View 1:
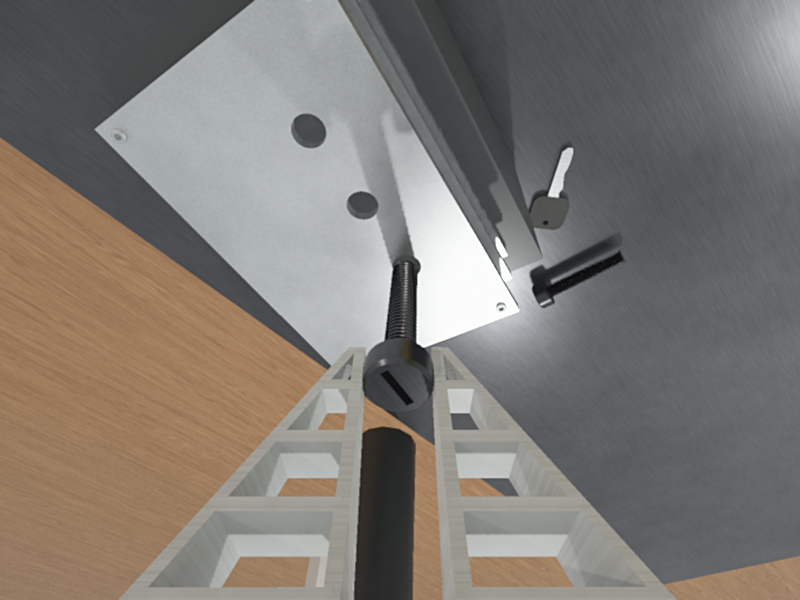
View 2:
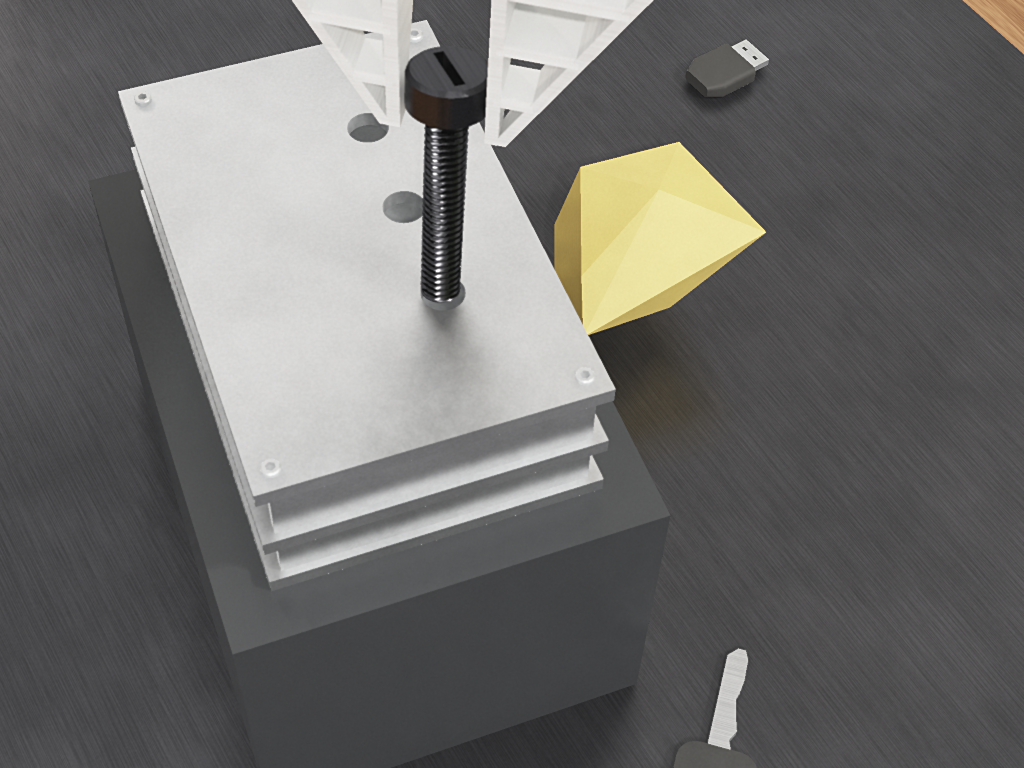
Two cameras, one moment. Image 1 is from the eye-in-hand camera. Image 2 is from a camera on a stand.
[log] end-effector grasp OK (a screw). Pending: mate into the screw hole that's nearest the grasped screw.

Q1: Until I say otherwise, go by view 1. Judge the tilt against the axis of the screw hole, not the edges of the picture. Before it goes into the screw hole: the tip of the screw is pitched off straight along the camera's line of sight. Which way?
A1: Away from the lens

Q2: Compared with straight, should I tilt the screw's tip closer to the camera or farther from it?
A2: Closer to the camera.

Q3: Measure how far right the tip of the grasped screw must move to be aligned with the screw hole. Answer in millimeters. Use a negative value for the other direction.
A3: +0.5

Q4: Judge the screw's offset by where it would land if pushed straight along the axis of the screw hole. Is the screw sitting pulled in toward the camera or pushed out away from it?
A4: Pushed out away from the camera, 0.8 mm.

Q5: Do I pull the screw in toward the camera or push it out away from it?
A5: Pull it in toward the camera, 0.8 mm.
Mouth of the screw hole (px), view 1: [406, 266]
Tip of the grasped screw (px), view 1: [405, 271]
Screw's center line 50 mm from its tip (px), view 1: [399, 354]
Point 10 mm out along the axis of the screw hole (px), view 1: [405, 283]
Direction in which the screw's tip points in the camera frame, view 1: [0.04, -0.53, 0.85]
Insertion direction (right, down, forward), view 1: [0.05, -0.65, 0.76]
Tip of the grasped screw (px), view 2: [440, 290]
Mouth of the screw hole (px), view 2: [443, 292]
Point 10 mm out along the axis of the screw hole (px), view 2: [442, 266]
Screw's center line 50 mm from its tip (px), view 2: [446, 122]
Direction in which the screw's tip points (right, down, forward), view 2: [-0.06, 0.71, 0.71]
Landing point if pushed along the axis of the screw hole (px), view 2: [440, 294]
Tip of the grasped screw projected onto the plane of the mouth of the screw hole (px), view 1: [405, 268]

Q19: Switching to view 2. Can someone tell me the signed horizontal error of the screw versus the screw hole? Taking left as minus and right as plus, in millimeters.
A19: -0.7 mm

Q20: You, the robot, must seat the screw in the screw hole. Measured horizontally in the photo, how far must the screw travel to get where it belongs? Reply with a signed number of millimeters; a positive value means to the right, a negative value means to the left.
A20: +0.7 mm

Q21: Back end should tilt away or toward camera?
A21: toward

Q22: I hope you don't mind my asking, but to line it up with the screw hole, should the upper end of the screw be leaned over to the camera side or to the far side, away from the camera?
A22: Camera side
